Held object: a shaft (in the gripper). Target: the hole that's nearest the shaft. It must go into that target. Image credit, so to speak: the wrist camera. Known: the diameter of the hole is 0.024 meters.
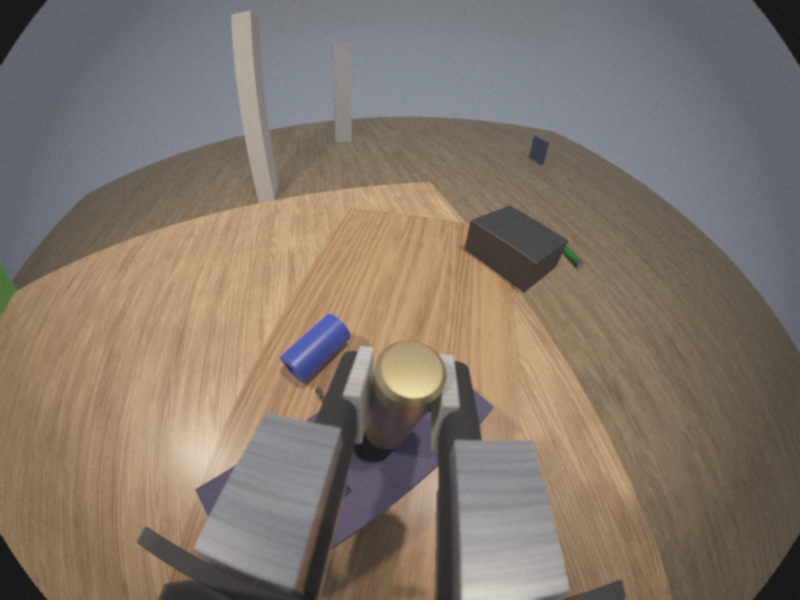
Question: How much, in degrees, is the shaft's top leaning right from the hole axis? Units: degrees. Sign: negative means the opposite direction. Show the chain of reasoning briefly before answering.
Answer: Bottom at (385, 429)
50 mm back along its center line: (398, 401)
If it were straight, that would be at (385, 393)
The difference has a component of 12.3 px right
At about 2.44 px/mm, that's 12.3 / 2.44 = 5.0 mm
Its top leans asin(5.0 / 50) = 6° that way, so its bottom points left
=> 6
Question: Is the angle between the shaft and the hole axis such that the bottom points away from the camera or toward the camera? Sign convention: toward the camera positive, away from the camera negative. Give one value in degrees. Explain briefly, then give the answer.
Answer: Bottom at (385, 429)
50 mm back along its center line: (398, 401)
If it were straight, that would be at (385, 393)
The difference has a component of 8.4 px toward the camera
At about 2.19 px/mm, that's 8.4 / 2.19 = 3.8 mm
Its top leans asin(3.8 / 50) = 4° that way, so its bottom points away from the camera
=> -4
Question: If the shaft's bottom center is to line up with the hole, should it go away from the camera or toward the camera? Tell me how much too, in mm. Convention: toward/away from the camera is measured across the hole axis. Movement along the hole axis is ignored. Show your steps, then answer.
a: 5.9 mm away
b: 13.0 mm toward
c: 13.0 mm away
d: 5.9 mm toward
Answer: Bottom at (385, 429), hole at (372, 442)
Gap along the axis ≈ 3.1 mm
Pushed straight in, it lands at (385, 431)
Its miss has a component of 9.6 px away from the camera
Scale that way ≈ 1.64 px/mm
Offset = 9.6 / 1.64 = 5.9 mm
=> d
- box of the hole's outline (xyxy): [351, 422, 394, 462]
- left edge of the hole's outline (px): (351, 443)
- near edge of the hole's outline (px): (374, 462)
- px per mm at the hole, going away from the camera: 1.7
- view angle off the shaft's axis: 15 degrees
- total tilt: 7 degrees
